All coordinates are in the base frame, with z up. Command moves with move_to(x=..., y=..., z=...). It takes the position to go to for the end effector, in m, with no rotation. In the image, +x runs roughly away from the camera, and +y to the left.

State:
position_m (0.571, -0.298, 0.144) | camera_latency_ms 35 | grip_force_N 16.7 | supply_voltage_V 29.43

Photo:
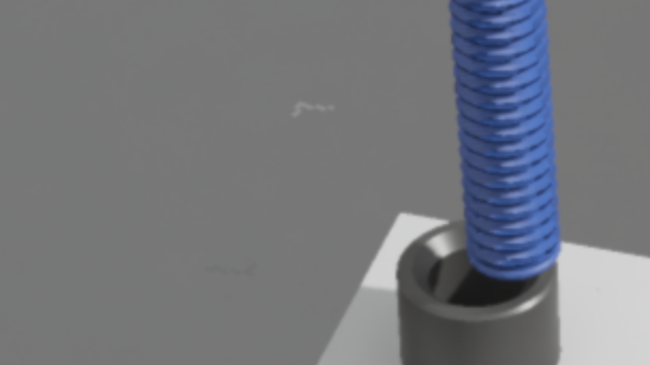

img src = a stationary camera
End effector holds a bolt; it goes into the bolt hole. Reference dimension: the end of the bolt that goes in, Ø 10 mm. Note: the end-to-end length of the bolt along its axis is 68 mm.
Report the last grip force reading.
16.7 N
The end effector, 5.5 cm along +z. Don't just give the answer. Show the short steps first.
Now at (0.571, -0.298, 0.144)
Move by (0.000, 0.000, 0.055)
x: 0.571 + 0.000 = 0.571
y: -0.298 + 0.000 = -0.298
z: 0.144 + 0.055 = 0.199
=> move_to(x=0.571, y=-0.298, z=0.199)
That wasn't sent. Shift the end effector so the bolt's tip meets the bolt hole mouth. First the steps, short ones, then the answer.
Now at (0.571, -0.298, 0.144)
Move by (0.004, 0.004, -0.004)
x: 0.571 + 0.004 = 0.575
y: -0.298 + 0.004 = -0.294
z: 0.144 - 0.004 = 0.140
=> move_to(x=0.575, y=-0.294, z=0.140)
